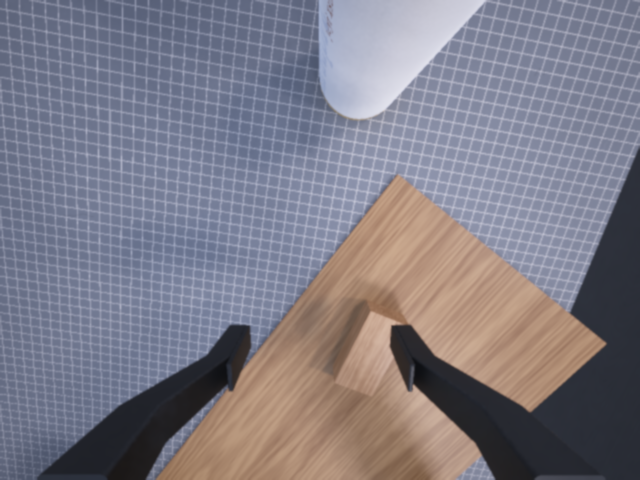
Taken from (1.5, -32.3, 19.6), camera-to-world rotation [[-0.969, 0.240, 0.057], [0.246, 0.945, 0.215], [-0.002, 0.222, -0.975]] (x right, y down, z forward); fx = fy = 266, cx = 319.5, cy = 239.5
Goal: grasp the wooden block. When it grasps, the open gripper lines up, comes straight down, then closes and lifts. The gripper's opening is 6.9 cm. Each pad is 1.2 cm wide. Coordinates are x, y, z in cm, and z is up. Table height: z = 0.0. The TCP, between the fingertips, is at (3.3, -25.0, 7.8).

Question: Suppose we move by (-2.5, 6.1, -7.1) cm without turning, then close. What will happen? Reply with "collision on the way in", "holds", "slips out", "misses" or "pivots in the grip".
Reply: holds

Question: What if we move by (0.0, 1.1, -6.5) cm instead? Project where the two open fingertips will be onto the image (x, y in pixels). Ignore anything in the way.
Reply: (277, 298) and (370, 298)

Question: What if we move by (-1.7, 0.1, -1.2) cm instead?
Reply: (287, 317) and (415, 317)
